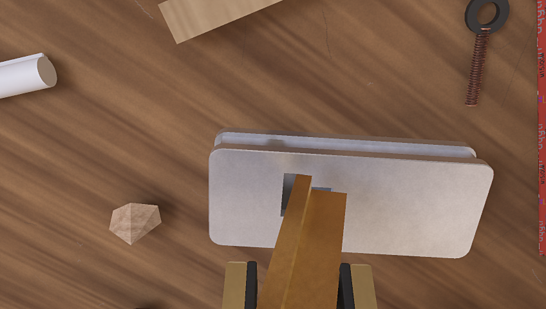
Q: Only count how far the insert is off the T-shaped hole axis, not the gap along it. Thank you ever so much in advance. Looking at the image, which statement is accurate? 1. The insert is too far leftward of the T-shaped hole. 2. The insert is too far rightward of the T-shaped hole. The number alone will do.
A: 2
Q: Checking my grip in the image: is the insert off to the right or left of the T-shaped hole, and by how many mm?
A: Right, 5 mm
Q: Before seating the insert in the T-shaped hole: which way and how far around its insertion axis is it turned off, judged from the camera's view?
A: counterclockwise 3°
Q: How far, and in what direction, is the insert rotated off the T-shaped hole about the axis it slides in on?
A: 3 degrees counterclockwise
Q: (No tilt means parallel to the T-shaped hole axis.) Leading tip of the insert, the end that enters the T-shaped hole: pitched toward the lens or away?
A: Toward the lens
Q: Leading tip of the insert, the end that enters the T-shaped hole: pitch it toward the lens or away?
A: Away
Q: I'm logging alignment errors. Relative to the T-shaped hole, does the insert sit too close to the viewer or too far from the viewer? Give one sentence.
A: It sits too close to the viewer.
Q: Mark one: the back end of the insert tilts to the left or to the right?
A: left
